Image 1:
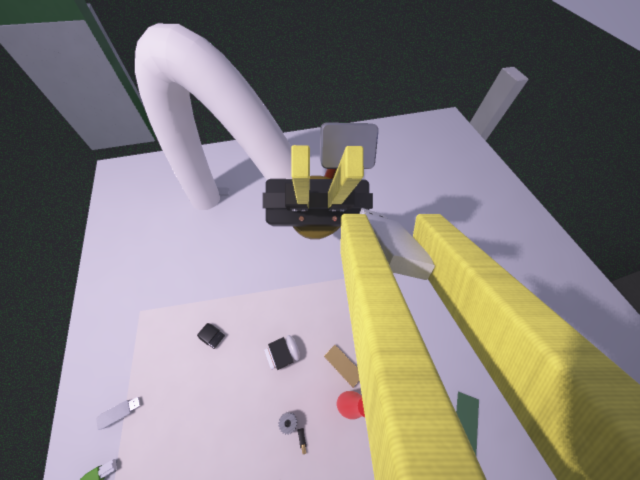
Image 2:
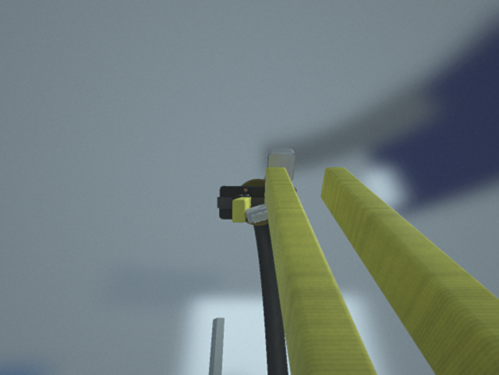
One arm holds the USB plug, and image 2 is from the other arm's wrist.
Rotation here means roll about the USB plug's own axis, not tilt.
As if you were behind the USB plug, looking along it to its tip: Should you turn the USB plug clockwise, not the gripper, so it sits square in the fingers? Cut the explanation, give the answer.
No

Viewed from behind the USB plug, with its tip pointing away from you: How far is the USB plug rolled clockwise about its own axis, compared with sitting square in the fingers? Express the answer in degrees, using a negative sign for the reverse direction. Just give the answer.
17
